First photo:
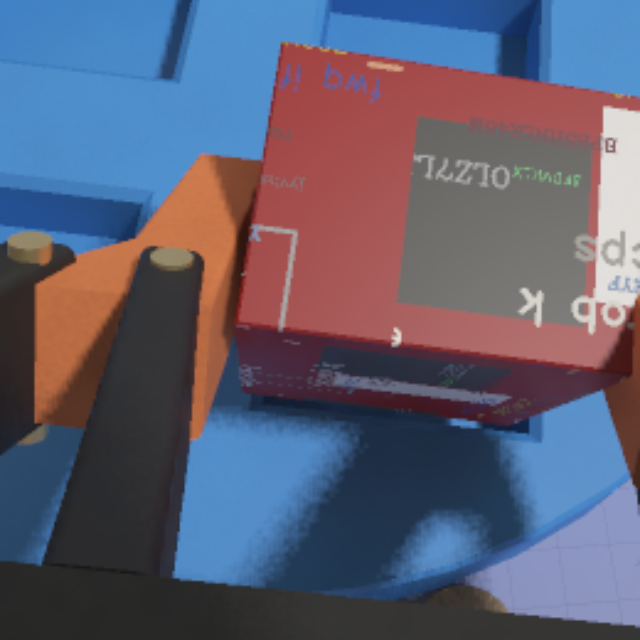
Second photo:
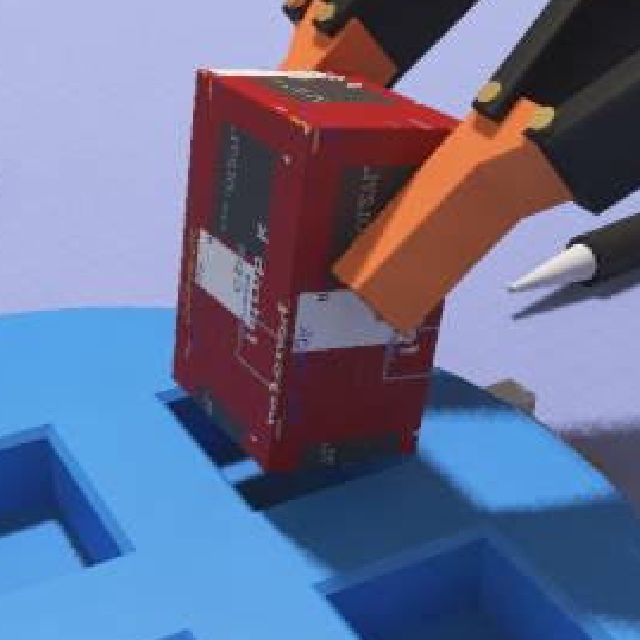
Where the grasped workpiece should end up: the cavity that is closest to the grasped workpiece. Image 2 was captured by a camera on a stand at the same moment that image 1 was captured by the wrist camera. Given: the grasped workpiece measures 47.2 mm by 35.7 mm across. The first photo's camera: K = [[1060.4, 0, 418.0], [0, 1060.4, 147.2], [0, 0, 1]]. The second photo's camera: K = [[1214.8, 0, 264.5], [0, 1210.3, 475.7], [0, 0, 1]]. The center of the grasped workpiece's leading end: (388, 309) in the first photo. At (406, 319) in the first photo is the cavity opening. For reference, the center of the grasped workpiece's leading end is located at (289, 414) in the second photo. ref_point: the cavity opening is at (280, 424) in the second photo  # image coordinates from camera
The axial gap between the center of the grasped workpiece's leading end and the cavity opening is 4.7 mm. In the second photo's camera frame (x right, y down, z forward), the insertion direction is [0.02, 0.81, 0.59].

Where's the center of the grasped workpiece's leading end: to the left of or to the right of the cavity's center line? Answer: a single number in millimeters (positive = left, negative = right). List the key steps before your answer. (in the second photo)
Bottom at (289, 414), cavity at (280, 424)
Gap along the axis ≈ 4.7 mm
Pushed straight in, it lands at (289, 432)
Its miss has a component of 8.5 px right
Scale that way ≈ 4.5 px/mm
Offset = 8.5 / 4.5 = 1.9 mm
Answer: -1.9
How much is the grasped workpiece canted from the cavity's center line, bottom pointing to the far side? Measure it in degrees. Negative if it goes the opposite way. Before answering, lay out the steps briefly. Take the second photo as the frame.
If it were straight, the grasped workpiece would be seen about 57° from end-on
It's seen about 65° from end-on
Its back end leans 65 - 57 = 8° to the far side, so its bottom points to the near side
Answer: -8
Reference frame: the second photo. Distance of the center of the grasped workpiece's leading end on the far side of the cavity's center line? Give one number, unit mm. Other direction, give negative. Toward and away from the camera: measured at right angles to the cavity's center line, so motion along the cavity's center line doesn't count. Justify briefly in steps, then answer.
The second photo: bottom at (289, 414), cavity at (280, 424)
The first photo: bottom at (388, 309), cavity at (406, 319)
Let g be the gap along the axis, d the offset away from the second photo's camera, and s the offset to the right in the second photo
s ≈ 1.9 mm
In the second photo it looks 2.1 mm out along the axis: 0.83 g + 0.56 d = 2.1
In the first photo it looks -3.6 mm across the axis (right is positive): 0.95 d - 0.32 s = -3.6
Solving: g = 4.7 mm, d = -3.1 mm
Answer: -3.1
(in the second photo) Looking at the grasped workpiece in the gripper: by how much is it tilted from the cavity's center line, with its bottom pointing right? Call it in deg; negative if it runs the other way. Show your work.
Bottom at (289, 414)
50 mm back along its center line: (318, 190)
If it were straight, that would be at (285, 200)
The difference has a component of 34.0 px right
At about 5.08 px/mm, that's 34.0 / 5.08 = 6.7 mm
Its back end leans asin(6.7 / 50) = 8° that way, so its bottom points left
Answer: -8
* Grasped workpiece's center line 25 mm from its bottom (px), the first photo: (406, 279)
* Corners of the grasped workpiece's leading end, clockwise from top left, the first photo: (273, 196), (522, 232), (508, 425), (242, 392)
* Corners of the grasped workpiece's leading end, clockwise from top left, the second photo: (171, 378), (307, 364), (415, 453), (266, 475)
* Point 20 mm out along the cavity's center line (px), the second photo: (279, 347)
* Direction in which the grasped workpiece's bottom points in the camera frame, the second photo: [-0.11, 0.87, 0.47]
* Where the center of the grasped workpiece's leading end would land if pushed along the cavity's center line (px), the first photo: (386, 318)
